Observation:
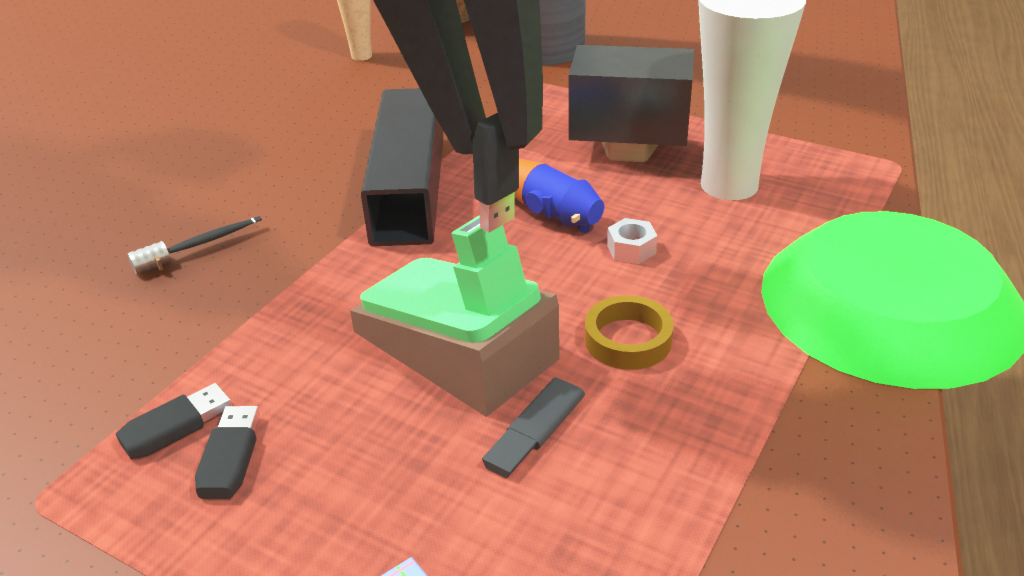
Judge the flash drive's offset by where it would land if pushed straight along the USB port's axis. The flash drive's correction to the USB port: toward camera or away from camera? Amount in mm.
Away from camera, 16.4 mm.

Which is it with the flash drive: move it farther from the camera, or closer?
Move it farther from the camera, 16.4 mm.

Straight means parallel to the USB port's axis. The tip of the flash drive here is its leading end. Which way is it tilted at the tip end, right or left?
left

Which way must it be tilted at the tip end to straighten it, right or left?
right

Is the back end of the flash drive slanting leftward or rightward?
It slants rightward.

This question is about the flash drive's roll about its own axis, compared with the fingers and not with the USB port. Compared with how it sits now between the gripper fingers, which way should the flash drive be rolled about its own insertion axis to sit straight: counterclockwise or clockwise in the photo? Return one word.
counterclockwise

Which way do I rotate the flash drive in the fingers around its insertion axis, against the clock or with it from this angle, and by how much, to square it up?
Against the clock, 24°

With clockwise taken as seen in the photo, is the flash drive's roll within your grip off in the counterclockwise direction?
No

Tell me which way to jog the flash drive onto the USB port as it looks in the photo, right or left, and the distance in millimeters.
Left, 7.2 millimeters

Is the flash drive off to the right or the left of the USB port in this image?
The right

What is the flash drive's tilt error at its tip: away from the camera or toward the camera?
The tip is off by 14° away from the camera.

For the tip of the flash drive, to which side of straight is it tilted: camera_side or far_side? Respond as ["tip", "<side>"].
["tip", "far_side"]

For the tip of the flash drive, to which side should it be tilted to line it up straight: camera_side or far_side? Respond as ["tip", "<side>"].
["tip", "camera_side"]
